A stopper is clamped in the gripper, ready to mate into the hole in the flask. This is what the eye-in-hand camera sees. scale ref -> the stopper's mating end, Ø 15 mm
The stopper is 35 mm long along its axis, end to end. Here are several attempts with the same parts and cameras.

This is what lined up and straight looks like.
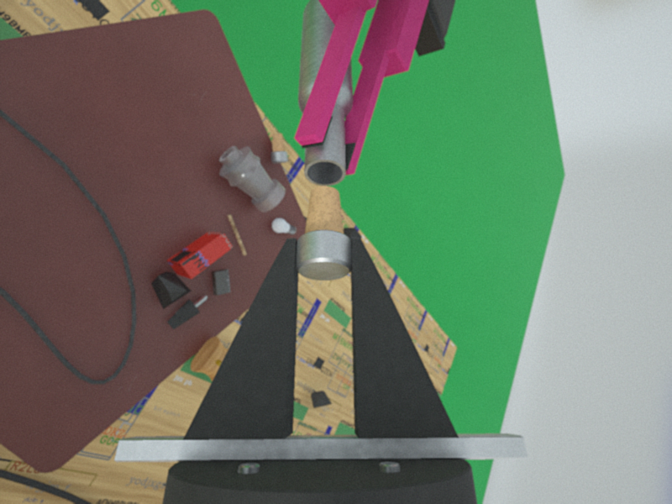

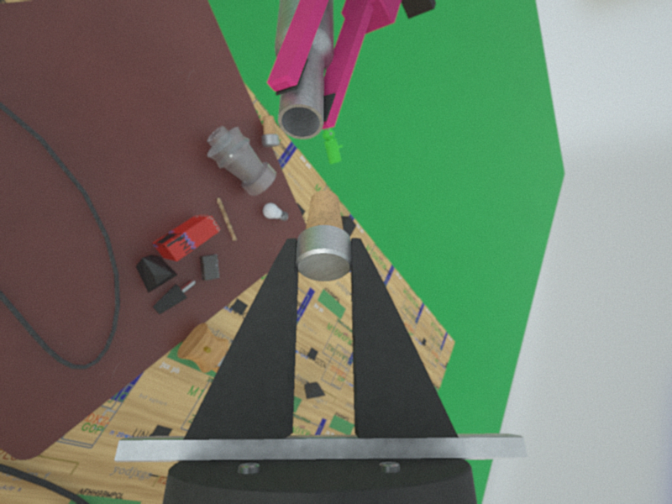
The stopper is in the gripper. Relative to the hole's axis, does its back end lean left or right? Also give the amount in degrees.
Left, 0.6 deg

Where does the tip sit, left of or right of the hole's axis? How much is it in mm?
Right, 10.9 mm

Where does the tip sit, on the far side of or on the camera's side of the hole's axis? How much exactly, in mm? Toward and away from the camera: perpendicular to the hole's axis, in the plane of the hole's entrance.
Far side, 20.9 mm
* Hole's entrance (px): (300, 122)
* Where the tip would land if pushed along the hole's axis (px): (325, 159)
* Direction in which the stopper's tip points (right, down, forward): [-0.01, -0.80, 0.60]

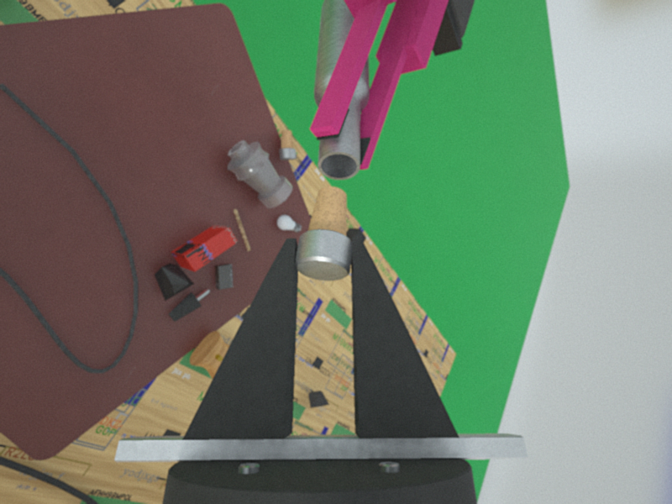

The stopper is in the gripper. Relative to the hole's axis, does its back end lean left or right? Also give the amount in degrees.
Left, 4.0 deg

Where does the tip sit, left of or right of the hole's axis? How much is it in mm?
Left, 2.4 mm

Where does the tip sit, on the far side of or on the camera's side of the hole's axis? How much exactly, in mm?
Far side, 3.3 mm
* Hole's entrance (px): (338, 166)
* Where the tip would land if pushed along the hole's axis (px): (333, 171)
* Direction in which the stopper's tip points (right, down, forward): [0.10, -0.89, 0.44]

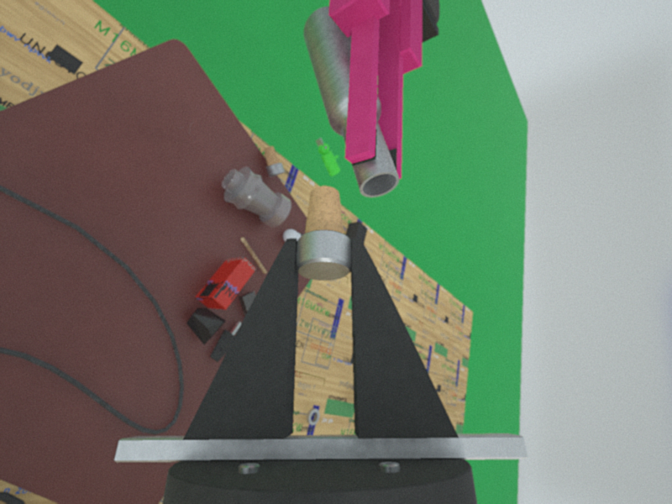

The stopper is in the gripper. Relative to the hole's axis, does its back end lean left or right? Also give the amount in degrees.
Left, 12.2 deg

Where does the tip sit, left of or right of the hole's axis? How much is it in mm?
Left, 23.8 mm

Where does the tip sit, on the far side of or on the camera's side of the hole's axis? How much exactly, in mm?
Camera's side, 10.6 mm
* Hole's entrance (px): (379, 185)
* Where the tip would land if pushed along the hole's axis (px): (323, 189)
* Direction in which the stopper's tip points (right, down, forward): [-0.01, -0.90, 0.43]
